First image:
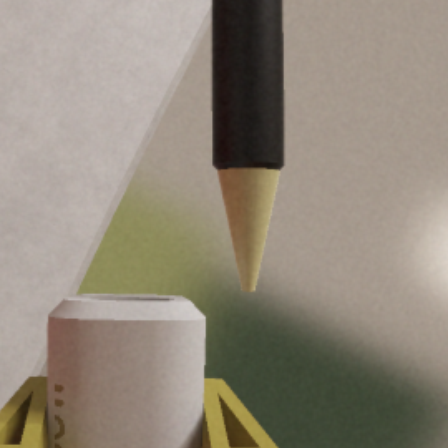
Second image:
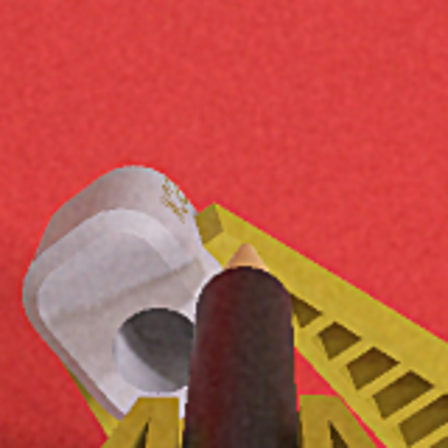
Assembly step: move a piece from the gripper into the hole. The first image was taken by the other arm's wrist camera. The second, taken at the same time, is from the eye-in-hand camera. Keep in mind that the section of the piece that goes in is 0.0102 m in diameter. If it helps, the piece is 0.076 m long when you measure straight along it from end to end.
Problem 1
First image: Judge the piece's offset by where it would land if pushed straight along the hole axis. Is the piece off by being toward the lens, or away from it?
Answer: Away from the lens, 6.5 mm.
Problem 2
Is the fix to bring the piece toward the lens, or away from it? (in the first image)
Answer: Toward the lens, 6.5 mm.
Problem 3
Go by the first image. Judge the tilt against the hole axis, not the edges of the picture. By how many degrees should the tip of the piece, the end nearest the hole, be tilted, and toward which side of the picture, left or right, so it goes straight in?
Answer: 2° to the left
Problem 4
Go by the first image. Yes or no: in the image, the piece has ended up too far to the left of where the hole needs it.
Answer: No
